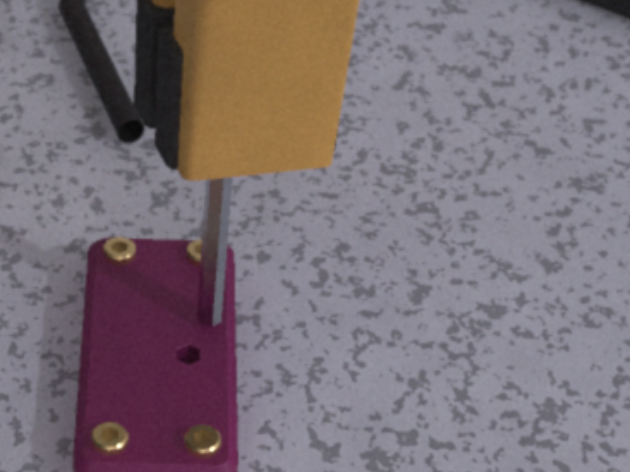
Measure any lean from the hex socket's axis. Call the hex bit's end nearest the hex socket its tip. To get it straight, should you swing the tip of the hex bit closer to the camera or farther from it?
farther

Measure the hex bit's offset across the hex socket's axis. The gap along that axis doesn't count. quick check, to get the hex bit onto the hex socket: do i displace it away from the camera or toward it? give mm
toward the camera, 7.1 mm

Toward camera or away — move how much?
7.1 mm toward the camera.

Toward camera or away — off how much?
7.1 mm away from the camera.

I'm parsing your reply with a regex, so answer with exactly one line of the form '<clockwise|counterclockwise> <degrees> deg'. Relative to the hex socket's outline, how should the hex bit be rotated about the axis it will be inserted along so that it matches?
clockwise 16 deg

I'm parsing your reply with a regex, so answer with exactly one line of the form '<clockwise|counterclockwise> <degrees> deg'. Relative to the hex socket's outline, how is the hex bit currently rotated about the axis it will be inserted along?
counterclockwise 16 deg

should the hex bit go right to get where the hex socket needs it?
no

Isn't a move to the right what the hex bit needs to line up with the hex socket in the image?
No
